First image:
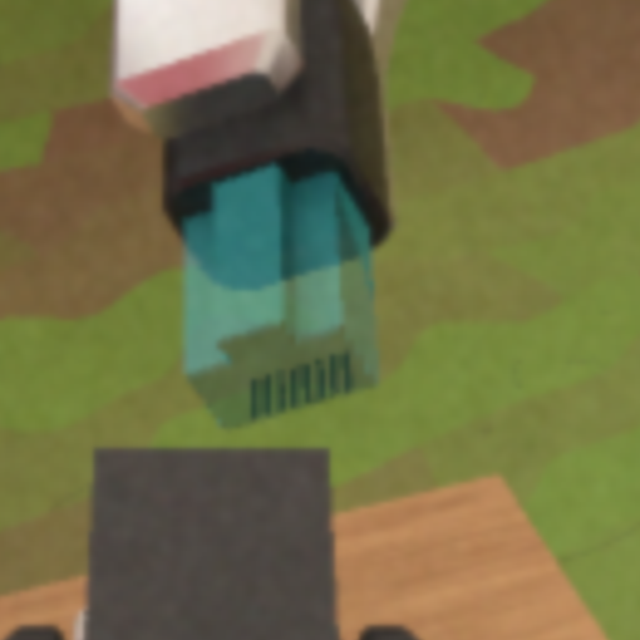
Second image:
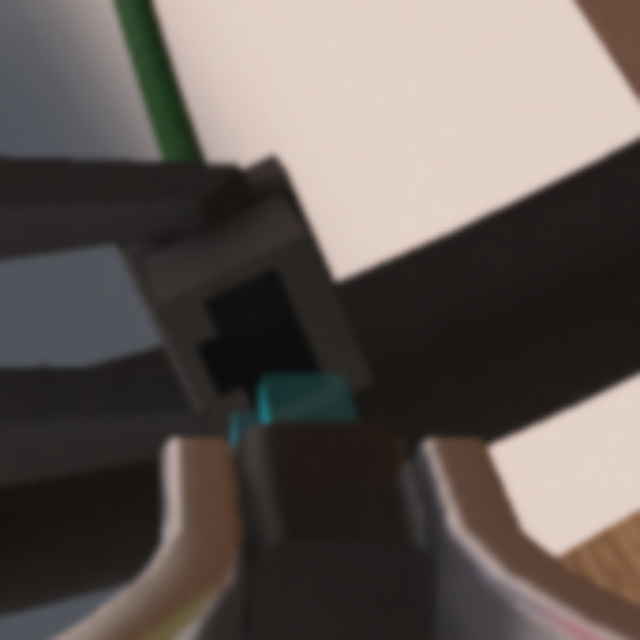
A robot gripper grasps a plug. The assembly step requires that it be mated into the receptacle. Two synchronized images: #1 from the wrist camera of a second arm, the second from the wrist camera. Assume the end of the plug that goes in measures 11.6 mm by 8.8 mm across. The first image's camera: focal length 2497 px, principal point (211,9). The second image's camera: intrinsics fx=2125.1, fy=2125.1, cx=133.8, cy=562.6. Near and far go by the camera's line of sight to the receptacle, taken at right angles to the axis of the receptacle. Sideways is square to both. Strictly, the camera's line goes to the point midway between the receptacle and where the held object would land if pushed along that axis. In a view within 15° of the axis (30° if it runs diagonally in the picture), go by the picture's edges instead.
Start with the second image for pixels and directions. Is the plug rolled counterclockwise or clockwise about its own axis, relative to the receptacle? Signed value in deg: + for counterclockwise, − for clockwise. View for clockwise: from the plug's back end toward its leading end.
-25
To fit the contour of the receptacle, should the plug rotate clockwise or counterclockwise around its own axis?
Counterclockwise
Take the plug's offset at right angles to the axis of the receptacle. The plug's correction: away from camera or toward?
Toward the camera.
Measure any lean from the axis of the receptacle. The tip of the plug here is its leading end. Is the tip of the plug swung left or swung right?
It's swung right.
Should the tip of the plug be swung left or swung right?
It should be swung left.
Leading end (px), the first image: (282,382)
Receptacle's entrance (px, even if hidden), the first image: (211,526)
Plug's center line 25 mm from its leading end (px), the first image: (273,125)
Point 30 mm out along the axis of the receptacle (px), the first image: (211,218)
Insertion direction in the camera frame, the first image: [0.00, 0.59, -0.81]
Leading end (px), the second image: (300,441)
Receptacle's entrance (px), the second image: (266,344)
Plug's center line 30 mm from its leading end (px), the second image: (331,595)
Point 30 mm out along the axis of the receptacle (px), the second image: (325,457)
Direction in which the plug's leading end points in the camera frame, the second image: [0.00, -0.40, 0.92]
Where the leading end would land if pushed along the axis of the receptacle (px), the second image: (278,397)
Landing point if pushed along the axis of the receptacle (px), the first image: (286,515)
